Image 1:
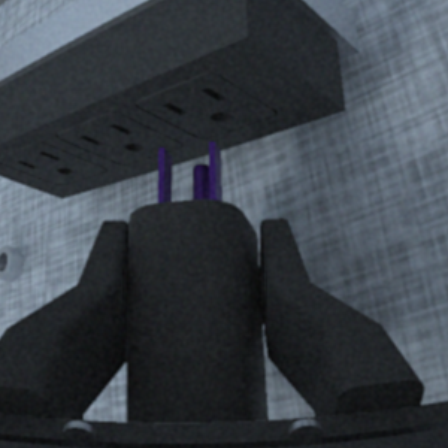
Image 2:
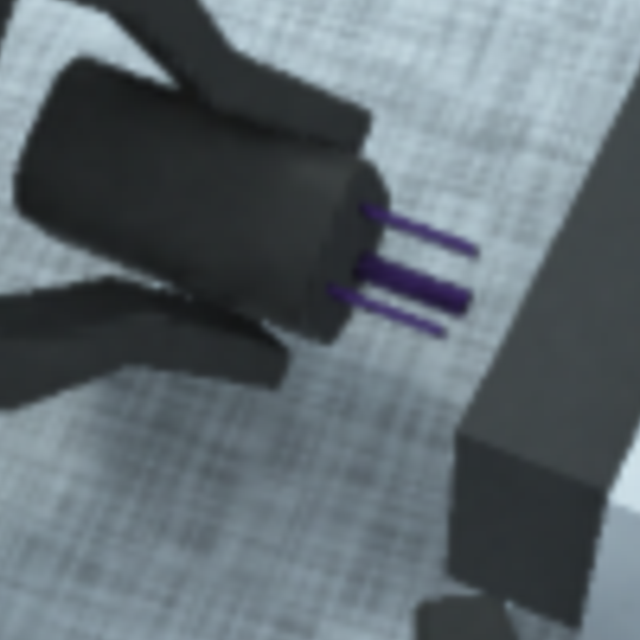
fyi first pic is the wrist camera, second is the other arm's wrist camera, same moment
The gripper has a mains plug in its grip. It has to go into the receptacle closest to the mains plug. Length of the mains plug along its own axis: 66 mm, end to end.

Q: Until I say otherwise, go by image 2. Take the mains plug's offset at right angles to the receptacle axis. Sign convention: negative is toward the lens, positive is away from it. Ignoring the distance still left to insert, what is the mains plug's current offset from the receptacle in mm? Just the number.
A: 3.3

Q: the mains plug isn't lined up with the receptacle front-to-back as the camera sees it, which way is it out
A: back, away from the camera

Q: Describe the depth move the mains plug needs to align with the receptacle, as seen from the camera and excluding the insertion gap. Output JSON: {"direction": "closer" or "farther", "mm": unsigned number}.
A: {"direction": "closer", "mm": 3.3}

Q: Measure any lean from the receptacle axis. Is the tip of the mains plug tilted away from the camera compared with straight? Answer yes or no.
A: yes

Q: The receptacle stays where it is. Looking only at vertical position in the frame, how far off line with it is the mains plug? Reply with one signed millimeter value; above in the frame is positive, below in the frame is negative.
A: +3.3 mm

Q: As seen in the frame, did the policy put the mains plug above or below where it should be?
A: Above
